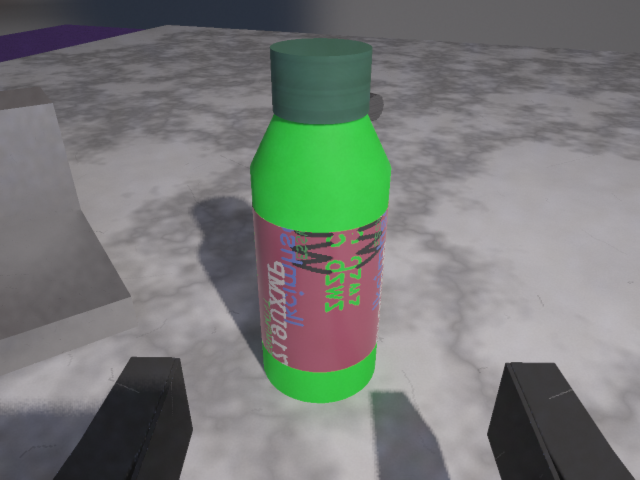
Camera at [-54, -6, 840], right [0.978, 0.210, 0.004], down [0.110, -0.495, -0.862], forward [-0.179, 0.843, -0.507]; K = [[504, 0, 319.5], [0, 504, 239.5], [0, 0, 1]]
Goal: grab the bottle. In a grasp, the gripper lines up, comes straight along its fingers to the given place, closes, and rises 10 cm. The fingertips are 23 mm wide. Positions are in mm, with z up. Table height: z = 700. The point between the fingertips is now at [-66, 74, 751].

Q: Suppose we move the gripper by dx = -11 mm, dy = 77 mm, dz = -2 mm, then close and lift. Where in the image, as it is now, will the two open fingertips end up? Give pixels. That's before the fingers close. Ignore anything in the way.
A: [252, 232] and [445, 234]

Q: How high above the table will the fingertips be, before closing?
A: 49 mm

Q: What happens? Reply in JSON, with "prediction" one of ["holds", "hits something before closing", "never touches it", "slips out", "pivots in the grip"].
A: {"prediction": "holds"}

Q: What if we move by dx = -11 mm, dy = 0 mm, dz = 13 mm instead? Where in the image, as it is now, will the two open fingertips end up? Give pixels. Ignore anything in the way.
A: [131, 344] and [452, 348]
